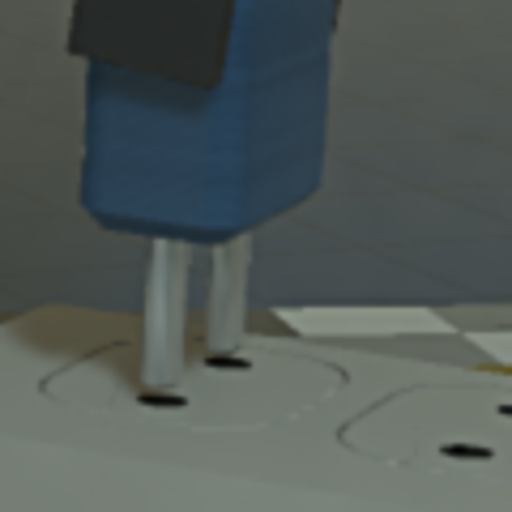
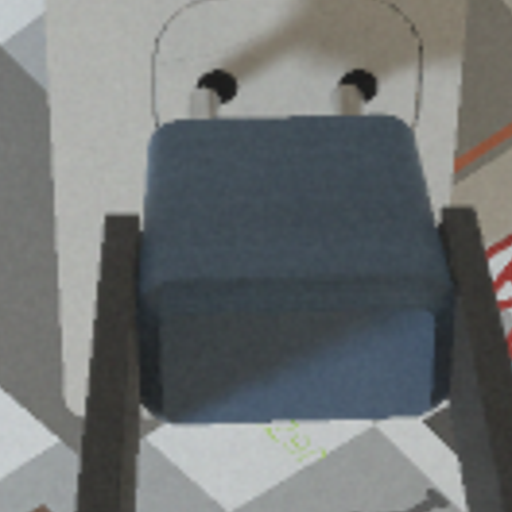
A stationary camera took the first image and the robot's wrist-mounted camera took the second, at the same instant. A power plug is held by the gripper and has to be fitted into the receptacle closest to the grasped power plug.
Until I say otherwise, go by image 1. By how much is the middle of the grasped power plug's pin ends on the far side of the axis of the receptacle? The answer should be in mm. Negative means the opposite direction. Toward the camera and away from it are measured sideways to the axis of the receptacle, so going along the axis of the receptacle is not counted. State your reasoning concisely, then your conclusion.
Image 1: tip at (192, 366), receptacle at (195, 381)
Image 2: tip at (274, 97), receptacle at (287, 87)
Let g be the gap along the axis, d the offset away from image 1's camera, and s the offset to the right in image 1
s ≈ -0.4 mm
In image 1 it looks 1.6 mm out along the axis: 0.97 g + 0.25 d = 1.6
In image 2 it looks -1.9 mm across the axis (right is positive): 0.96 d + 0.27 s = -1.9
Solving: g = 2.1 mm, d = -1.9 mm
So: -1.9
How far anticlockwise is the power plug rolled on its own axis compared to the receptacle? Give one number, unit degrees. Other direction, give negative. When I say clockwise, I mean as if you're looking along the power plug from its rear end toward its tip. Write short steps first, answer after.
Across its tip, its midline runs from (174, 363) to (210, 369)
Matched to the receptacle, that would run from (175, 363) to (210, 369)
So it's rolled about 1° anticlockwise
So: +1
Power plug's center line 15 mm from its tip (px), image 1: (200, 231)
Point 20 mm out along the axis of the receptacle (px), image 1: (204, 202)
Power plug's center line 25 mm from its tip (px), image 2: (284, 212)
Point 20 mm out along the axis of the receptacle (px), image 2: (295, 172)
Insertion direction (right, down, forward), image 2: [-0.03, -0.39, 0.92]
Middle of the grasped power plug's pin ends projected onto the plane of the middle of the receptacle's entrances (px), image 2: (274, 89)
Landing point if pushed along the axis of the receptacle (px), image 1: (191, 385)
